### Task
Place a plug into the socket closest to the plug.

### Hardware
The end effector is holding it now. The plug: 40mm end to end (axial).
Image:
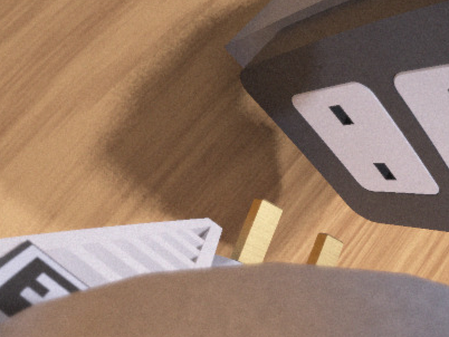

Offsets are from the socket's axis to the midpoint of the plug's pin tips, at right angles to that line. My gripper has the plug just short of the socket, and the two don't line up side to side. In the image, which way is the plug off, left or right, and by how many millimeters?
Left, 1.6 mm
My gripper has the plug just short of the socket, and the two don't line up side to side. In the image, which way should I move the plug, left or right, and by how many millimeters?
Right, 1.6 mm
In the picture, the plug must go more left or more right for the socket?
More right
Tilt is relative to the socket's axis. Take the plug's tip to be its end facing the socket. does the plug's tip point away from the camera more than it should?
no
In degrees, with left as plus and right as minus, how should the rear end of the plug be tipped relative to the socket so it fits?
+14°
